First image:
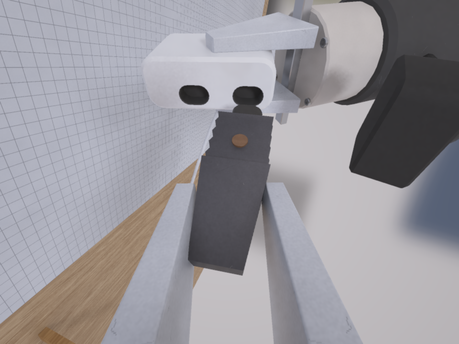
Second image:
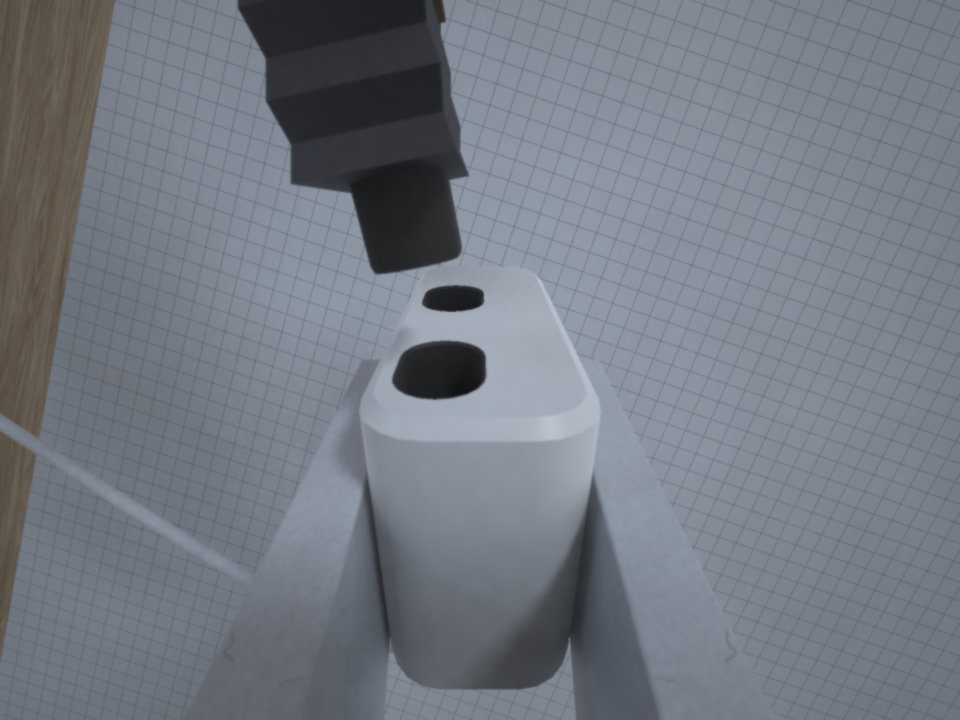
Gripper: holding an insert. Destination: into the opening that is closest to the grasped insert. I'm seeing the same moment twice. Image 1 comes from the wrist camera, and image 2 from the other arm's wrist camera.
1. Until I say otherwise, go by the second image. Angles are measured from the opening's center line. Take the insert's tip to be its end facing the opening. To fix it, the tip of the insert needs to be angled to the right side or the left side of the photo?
It needs to be angled to the left side.
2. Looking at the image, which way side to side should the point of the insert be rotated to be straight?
Left
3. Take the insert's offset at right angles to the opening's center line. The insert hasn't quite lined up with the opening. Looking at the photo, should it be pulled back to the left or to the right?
It should be pulled back to the right.
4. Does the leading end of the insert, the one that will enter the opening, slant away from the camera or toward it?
toward
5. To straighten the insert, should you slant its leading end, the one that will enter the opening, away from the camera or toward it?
away
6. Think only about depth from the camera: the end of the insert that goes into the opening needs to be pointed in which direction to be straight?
Away from the camera
